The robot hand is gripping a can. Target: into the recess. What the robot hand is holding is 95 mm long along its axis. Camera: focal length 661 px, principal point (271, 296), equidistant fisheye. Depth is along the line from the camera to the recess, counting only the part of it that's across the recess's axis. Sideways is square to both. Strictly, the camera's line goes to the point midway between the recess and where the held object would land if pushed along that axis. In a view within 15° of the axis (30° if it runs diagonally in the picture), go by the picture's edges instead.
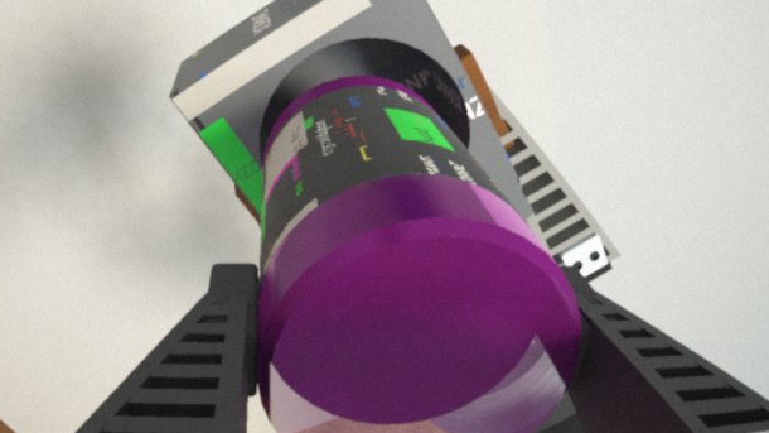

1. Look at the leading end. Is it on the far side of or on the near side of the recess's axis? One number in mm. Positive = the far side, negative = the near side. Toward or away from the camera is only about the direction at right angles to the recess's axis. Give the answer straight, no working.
4.4
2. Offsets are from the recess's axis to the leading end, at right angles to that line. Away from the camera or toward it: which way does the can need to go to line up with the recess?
toward
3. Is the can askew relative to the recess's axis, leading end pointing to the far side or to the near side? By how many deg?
4° to the far side
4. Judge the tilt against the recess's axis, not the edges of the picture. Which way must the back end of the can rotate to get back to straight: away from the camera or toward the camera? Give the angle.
Away from the camera, 4°
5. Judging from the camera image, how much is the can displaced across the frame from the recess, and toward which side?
5.2 mm toward the left
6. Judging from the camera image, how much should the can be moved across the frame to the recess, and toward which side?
5.2 mm toward the right
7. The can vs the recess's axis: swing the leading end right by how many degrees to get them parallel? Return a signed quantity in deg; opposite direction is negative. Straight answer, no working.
-1
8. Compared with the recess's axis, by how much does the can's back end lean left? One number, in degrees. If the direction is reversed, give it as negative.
1
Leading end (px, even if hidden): (357, 166)
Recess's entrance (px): (367, 143)
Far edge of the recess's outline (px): (404, 227)
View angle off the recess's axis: 23°
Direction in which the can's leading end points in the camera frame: [0.00, -0.52, 0.86]
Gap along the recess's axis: 2.2 mm
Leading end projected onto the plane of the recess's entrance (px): (356, 163)
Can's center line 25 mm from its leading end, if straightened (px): (373, 205)
